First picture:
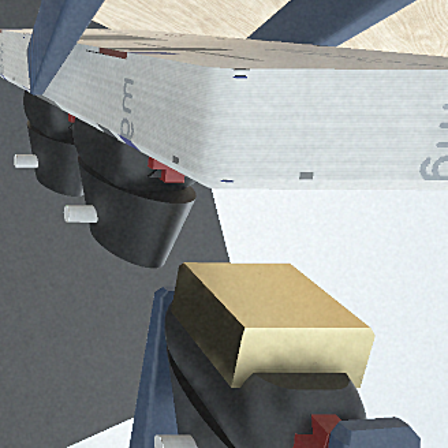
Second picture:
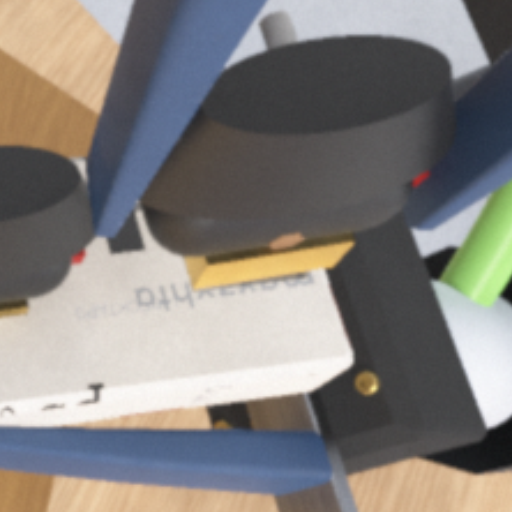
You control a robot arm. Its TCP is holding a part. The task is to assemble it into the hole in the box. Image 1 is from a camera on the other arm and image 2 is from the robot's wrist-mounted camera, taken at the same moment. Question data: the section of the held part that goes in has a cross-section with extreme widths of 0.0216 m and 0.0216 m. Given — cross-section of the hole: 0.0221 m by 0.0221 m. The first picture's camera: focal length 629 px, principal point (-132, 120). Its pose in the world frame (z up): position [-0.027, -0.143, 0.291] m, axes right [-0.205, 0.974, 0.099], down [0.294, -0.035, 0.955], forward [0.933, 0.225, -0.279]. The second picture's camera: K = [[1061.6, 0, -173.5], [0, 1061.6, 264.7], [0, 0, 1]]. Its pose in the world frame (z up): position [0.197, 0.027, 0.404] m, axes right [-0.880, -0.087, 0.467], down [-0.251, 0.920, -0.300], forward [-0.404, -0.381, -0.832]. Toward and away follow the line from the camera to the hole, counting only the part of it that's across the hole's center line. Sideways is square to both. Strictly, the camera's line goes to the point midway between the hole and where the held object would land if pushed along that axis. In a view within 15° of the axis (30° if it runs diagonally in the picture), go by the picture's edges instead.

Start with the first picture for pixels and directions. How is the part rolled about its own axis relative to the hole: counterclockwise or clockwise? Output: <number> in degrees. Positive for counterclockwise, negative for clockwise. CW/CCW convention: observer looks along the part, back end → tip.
-0.2
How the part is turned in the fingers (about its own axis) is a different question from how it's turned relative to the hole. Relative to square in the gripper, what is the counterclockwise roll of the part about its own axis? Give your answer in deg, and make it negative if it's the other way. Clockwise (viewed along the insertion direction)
+6.2
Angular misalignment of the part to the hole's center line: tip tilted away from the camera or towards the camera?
Towards
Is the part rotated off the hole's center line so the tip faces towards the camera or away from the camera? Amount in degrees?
5.7° towards
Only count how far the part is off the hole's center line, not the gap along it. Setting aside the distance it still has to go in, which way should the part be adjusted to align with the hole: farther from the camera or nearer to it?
Nearer
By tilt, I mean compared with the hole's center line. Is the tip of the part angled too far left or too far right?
Too far right
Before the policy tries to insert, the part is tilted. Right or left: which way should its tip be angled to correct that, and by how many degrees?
Left, 4.0 degrees
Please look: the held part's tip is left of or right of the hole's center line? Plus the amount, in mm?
1 mm right
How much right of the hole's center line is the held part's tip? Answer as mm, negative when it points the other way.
+1
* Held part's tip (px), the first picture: (269, 292)
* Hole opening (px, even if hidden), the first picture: (282, 164)
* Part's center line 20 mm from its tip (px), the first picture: (248, 385)
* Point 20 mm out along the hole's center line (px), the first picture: (266, 287)
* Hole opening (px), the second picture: (234, 230)
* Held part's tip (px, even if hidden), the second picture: (241, 218)
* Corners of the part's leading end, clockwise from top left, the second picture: (161, 173), (286, 151), (325, 266), (194, 288)
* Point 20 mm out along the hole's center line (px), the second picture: (277, 182)
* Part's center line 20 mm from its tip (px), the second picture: (276, 162)
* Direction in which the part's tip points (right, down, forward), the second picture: [0.11, 0.36, 0.92]
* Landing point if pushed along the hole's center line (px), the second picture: (187, 279)
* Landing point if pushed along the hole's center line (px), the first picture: (287, 148)
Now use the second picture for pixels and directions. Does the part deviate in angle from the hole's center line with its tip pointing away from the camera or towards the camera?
Away
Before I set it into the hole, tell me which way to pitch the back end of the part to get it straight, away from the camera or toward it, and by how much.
Away from the camera by 5.5°
